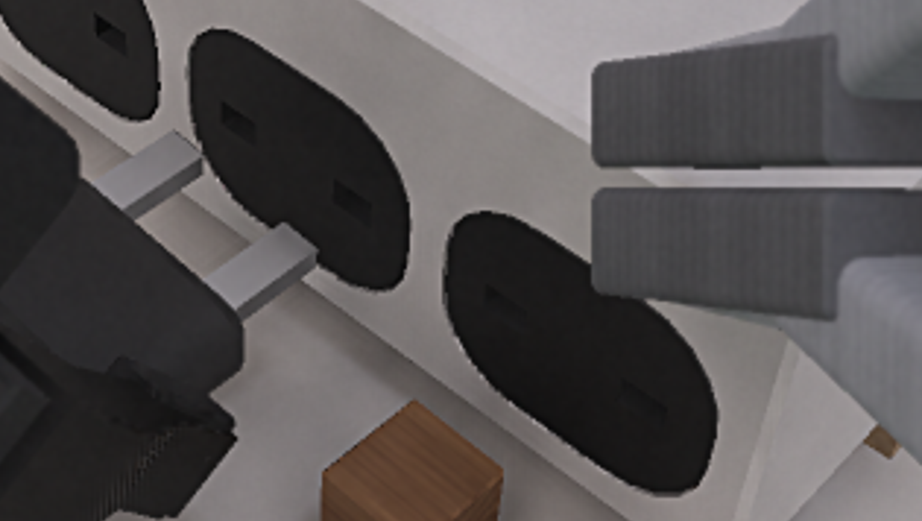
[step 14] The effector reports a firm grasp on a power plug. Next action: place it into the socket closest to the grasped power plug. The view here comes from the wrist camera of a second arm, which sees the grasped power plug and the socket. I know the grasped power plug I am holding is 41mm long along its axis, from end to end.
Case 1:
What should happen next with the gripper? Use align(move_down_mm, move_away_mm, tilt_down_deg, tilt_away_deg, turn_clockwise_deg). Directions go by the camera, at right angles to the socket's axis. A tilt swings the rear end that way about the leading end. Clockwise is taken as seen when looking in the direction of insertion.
align(0.1, -0.2, 0, -1, -5)
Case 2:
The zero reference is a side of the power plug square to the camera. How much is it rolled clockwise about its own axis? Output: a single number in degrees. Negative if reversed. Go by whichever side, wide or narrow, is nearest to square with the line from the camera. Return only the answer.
-31
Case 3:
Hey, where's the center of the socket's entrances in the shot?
x=293, y=162
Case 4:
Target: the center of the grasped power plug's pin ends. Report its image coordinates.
x=245, y=195
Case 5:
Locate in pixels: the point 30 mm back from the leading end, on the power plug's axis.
x=72, y=315
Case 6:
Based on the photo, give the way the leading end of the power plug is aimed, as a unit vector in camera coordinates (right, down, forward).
[0.69, -0.50, 0.52]
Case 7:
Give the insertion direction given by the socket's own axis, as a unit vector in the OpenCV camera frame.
[0.67, -0.50, 0.55]
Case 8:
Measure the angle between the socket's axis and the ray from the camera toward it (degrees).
59°
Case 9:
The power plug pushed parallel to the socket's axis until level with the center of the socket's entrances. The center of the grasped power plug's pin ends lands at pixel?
x=293, y=162
